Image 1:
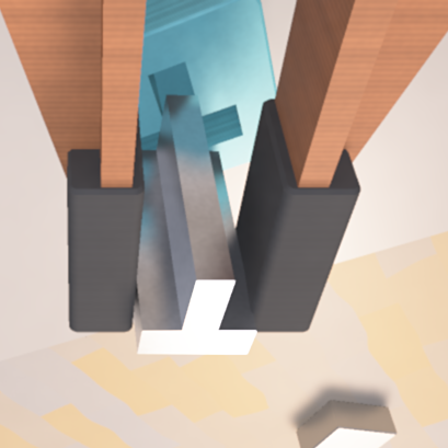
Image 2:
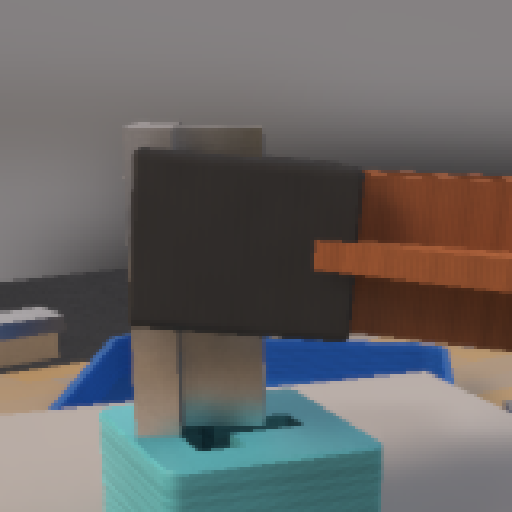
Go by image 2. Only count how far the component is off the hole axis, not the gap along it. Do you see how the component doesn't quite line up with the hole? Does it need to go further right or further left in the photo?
It needs to go further right.
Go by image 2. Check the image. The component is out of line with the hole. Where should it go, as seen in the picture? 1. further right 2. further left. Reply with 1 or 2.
1
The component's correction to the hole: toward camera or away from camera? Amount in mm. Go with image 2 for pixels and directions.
Toward camera, 1 mm.
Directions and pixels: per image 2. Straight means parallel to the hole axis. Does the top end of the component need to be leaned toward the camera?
Yes
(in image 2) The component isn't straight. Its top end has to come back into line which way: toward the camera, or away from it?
toward
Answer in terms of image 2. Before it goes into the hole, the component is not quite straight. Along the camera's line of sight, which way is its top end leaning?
Away from the camera
